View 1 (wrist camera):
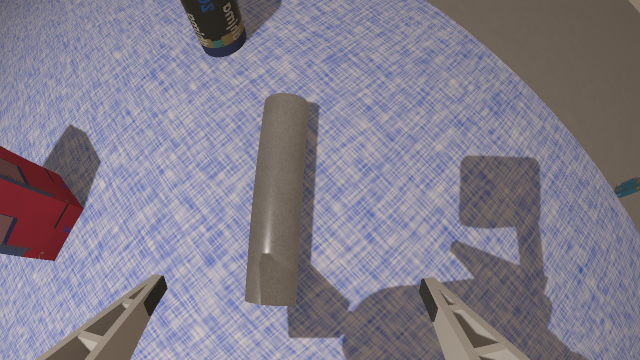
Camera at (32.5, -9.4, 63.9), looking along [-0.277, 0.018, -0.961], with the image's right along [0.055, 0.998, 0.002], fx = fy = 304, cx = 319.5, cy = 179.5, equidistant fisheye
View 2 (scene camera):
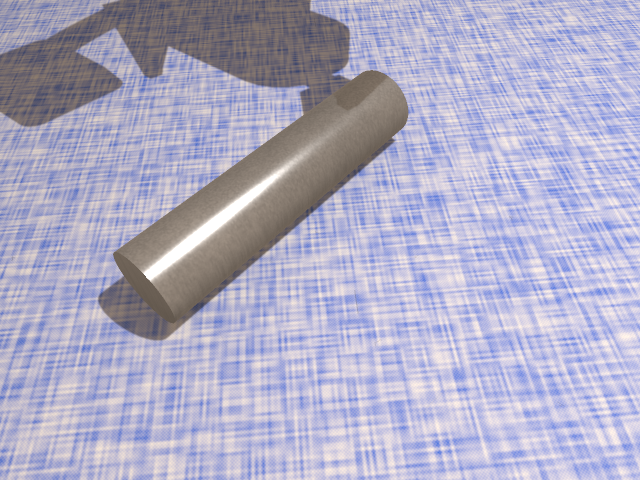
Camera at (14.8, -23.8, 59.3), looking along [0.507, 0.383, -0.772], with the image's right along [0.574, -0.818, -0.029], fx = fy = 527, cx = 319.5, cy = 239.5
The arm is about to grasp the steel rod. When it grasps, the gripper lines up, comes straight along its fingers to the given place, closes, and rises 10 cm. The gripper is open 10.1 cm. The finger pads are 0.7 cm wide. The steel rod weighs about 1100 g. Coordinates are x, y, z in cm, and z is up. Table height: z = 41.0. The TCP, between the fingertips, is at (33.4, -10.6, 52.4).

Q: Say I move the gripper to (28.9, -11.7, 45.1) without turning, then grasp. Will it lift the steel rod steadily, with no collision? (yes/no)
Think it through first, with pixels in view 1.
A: Open fingertips: (204, 209) and (359, 209)
Their height above the table: 4.1 cm
Way in: clear.
Between the pads: nothing. They close 0.4 cm short of it.
Answer: no

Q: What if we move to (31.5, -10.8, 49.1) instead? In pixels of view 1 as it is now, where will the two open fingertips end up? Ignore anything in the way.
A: (191, 243) and (392, 244)

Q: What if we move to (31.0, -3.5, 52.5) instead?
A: (338, 217) and (548, 208)

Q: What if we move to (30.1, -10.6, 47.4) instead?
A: (207, 220) and (386, 220)

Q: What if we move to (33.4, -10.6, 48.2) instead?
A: (201, 279) and (394, 280)

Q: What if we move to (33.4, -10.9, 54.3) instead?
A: (135, 282) and (431, 288)

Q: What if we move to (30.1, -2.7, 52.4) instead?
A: (357, 194) and (554, 189)

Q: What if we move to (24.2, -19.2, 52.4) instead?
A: (61, 109) and (208, 89)

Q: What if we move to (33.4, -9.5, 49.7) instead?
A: (213, 280) and (424, 279)
